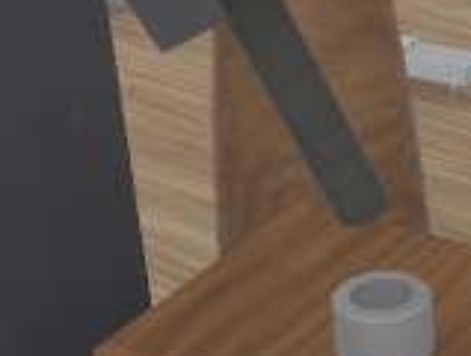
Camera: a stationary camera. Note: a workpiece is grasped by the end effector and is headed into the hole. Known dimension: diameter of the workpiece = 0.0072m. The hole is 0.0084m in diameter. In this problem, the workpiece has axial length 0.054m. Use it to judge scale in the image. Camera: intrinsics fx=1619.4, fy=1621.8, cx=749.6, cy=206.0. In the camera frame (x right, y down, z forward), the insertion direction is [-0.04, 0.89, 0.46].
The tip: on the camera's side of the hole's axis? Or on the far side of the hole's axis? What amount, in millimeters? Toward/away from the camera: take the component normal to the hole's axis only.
Camera's side, 1 mm
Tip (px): [365, 213]
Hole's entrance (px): [381, 294]
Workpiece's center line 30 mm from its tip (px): [256, 13]
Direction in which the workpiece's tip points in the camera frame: [0.32, 0.80, 0.50]
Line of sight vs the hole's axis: 60°
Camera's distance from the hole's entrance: 22.2 cm
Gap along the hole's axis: 13 mm
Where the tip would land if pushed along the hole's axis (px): [372, 297]
